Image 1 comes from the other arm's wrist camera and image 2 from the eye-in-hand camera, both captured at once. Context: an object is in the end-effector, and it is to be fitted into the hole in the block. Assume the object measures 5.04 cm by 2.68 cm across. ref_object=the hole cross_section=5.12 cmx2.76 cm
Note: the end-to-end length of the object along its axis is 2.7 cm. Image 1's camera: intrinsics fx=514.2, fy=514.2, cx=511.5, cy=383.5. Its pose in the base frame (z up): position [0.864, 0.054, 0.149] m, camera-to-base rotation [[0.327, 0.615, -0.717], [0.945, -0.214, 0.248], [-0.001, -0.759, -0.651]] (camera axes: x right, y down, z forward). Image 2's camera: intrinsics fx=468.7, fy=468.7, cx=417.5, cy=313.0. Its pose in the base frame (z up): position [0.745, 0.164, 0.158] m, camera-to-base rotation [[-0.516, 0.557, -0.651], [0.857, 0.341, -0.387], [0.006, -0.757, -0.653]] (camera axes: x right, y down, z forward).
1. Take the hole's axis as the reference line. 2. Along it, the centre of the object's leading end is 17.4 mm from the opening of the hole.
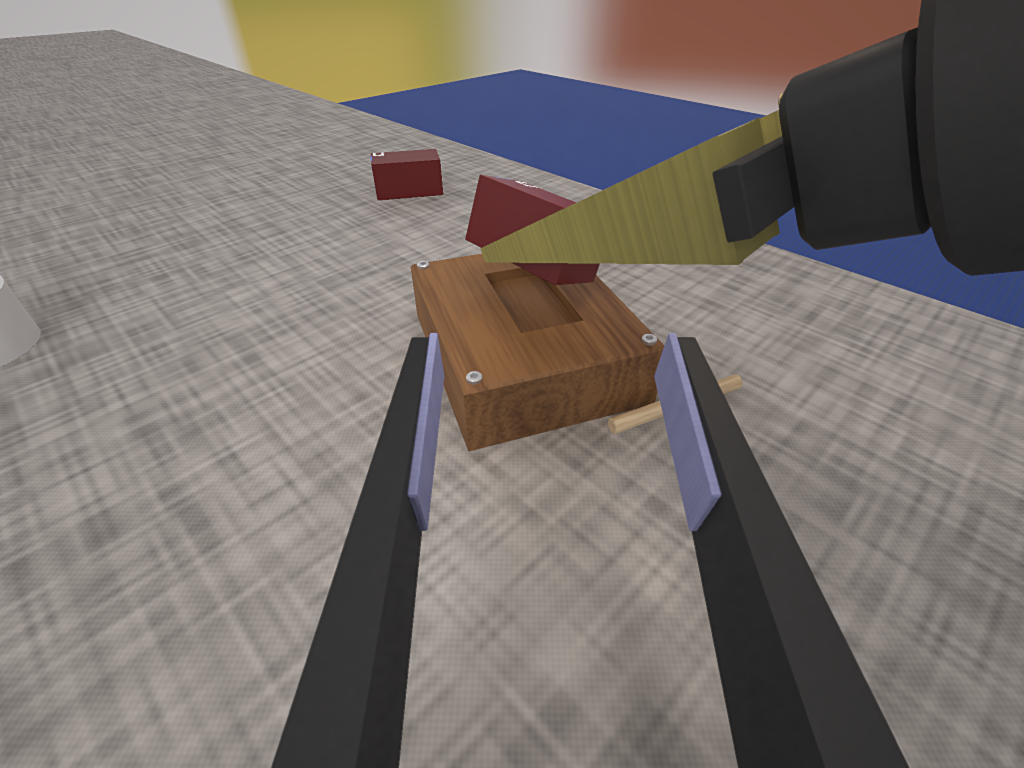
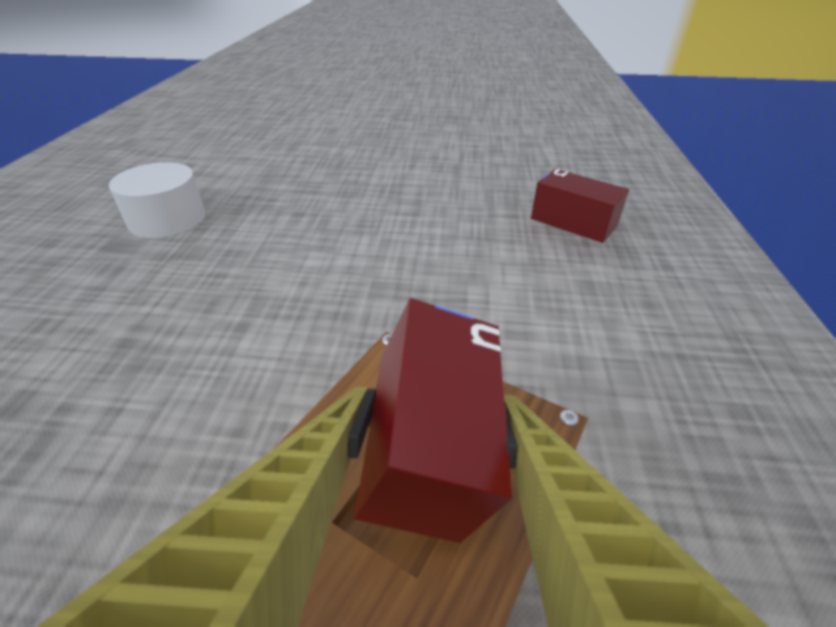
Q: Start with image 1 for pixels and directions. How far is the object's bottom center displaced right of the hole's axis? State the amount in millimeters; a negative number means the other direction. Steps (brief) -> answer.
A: Bottom at [528, 260], hole at [530, 295]
Gap along the axis ≈ 17.4 mm
Pushed straight in, it lands at [527, 297]
Its miss has a component of 3.4 px left
Scale that way ≈ 2.27 px/mm
Offset = 3.4 / 2.27 = 1.5 mm
Final answer: -1.5
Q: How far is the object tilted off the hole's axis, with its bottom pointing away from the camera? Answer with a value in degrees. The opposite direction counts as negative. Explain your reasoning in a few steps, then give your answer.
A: If it were straight, the object would be seen about 63° from end-on
It's seen about 77° from end-on
Its upper end leans 77 - 63 = 14° away from the camera, so its bottom points toward the camera
Final answer: -14
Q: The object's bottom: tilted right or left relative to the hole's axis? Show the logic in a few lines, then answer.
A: Bottom at [528, 260]
20 mm back along its center line: [542, 212]
If it were straight, that would be at [529, 214]
The difference has a component of 12.8 px right
At about 2.52 px/mm, that's 12.8 / 2.52 = 5.1 mm
Its upper end leans asin(5.1 / 20) = 15° that way, so its bottom points left
Final answer: left
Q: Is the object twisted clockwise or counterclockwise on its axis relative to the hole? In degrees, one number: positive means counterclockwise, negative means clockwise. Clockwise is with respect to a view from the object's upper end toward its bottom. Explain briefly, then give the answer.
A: Across its bottom, its midline runs from [486, 240] to [575, 284]
Matched to the hole, that would run from [507, 243] to [552, 282]
So it's rolled about 27° counterclockwise
Final answer: 27
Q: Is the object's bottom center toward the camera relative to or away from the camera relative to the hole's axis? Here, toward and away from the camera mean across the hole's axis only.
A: toward
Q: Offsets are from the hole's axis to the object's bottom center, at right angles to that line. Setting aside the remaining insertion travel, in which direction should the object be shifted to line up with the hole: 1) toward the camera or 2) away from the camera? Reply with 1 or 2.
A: 2
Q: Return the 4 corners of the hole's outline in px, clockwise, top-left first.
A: [484, 273], [538, 264], [584, 320], [521, 333]
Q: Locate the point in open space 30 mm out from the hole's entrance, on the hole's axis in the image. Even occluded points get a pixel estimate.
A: [532, 230]
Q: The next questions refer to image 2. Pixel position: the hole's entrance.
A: [422, 473]
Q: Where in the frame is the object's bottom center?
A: [415, 438]
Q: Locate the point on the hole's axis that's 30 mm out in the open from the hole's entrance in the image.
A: [423, 411]
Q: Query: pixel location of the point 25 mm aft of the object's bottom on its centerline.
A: [451, 387]
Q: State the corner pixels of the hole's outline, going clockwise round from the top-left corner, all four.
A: [425, 397], [499, 432], [417, 578], [331, 522]
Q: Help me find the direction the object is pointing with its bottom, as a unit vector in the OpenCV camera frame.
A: [-0.34, 0.67, 0.66]
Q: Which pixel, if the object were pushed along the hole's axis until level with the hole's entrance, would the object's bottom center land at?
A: [415, 472]
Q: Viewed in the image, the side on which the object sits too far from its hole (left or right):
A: Left
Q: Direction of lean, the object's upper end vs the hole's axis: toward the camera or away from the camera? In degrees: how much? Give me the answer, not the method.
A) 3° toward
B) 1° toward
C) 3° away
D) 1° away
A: A
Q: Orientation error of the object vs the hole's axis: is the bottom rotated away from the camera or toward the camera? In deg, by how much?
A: away, 3°
